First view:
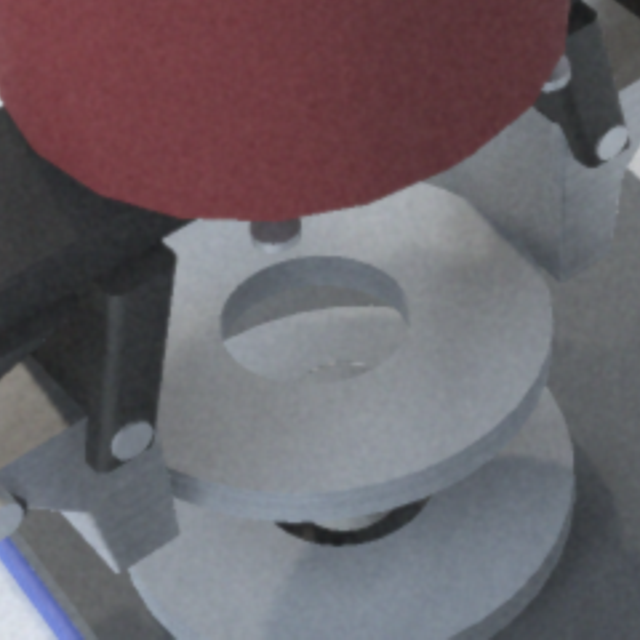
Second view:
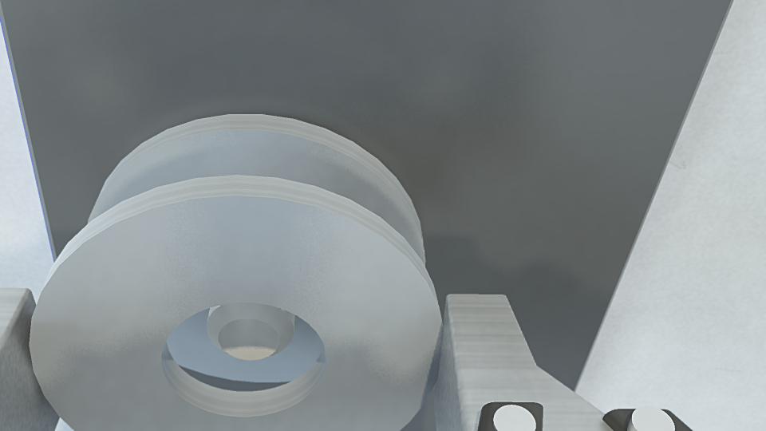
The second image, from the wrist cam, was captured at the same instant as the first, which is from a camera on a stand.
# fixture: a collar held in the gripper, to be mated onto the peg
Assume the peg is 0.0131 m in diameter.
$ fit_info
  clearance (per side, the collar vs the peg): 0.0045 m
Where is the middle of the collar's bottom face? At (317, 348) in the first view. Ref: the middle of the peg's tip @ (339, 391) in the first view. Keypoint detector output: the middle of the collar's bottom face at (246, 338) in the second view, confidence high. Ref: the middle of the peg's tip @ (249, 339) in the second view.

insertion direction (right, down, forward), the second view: [-0.04, -0.61, 0.79]
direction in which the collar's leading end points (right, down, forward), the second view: [-0.11, -0.58, 0.81]
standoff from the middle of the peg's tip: 0.0037 m
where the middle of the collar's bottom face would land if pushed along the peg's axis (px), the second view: (249, 319)
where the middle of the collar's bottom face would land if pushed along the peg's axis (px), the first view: (319, 369)

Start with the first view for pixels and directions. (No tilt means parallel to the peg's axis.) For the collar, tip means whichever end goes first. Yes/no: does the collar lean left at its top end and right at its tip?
no

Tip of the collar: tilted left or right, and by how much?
Left by 2°

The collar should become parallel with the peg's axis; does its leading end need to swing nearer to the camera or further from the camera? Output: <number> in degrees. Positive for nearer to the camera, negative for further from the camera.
-4

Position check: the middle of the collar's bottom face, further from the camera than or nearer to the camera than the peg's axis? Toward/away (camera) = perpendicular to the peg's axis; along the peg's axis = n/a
further

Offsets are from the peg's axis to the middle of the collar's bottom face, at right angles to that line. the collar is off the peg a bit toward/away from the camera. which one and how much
away, 3.8 mm
